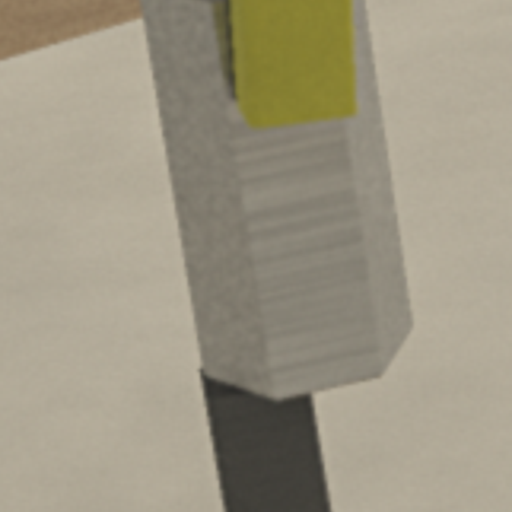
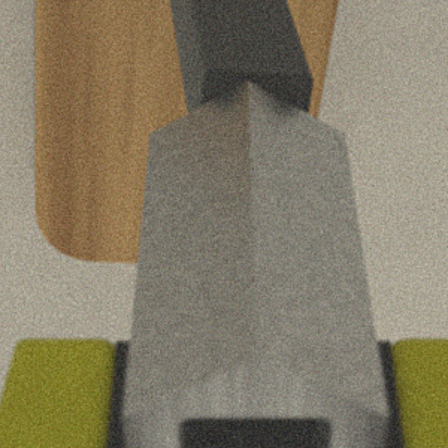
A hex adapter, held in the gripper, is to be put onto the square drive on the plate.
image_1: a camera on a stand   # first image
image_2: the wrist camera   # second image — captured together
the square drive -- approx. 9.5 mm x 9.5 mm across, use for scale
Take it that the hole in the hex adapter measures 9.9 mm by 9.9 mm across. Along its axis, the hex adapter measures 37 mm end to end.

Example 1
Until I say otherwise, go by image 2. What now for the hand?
Swing the hex adapter's rear end 5° right, pivoting on its leading end. Turn it 6° clockwise, as seen from its rear end. Move the hex adapter 1.7 mm right and 5.0 mm closer to the camera. Then push it straight on.
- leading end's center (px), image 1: [309, 353]
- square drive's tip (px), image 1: [253, 373]
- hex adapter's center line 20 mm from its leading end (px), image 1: [277, 148]
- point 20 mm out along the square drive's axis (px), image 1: [217, 162]
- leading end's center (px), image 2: [246, 181]
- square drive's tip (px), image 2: [253, 123]
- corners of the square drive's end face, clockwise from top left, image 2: [204, 68], [315, 75], [298, 173], [194, 168]
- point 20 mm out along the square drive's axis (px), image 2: [284, 252]
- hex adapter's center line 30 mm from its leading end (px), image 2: [252, 400]
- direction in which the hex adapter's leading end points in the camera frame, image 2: [0.00, -0.67, 0.74]
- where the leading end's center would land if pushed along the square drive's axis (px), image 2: [245, 176]
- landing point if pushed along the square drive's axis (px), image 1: [311, 363]

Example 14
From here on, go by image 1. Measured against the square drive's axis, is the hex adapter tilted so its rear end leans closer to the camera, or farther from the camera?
closer
